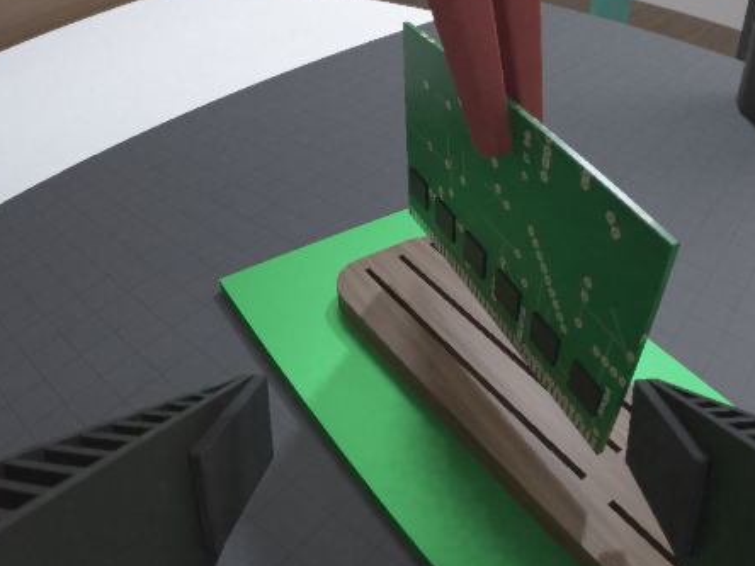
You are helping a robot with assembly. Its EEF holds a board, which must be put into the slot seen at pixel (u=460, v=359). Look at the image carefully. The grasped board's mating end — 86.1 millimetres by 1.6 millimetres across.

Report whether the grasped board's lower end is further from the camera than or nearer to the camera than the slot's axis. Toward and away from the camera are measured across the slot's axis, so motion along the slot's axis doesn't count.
further

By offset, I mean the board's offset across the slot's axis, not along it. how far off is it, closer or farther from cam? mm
farther, 4 mm

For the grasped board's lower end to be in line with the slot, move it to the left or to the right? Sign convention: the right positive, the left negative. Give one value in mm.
-6

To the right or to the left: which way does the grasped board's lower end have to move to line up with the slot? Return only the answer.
left

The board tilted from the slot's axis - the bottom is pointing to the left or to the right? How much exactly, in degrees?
right, 2 degrees

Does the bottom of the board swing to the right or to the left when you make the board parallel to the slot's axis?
left

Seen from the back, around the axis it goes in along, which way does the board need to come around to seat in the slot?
Counterclockwise

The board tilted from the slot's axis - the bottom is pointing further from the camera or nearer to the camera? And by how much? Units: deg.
further, 6 degrees

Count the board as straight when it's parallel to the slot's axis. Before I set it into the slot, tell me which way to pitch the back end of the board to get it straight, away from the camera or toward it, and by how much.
Away from the camera by 6°

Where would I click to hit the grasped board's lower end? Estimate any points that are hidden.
x=492, y=315

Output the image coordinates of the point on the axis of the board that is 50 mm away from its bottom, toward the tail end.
x=507, y=132

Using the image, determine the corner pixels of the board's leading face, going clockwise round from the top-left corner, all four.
x=412, y=217, x=417, y=216, x=597, y=445, x=591, y=448

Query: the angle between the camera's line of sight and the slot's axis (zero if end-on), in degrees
44 degrees

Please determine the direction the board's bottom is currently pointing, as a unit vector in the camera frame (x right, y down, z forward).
[0.00, 0.69, 0.72]

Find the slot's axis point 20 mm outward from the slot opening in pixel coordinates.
x=465, y=297

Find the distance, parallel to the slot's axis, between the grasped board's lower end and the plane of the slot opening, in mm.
12 mm

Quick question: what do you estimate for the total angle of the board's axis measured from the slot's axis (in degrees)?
6 degrees
